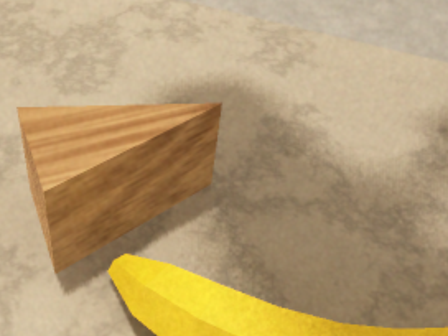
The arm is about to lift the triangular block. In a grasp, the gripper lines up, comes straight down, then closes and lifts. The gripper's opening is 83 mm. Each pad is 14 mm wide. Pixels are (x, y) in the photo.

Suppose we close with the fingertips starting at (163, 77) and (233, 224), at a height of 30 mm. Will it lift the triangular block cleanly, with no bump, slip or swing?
Yes
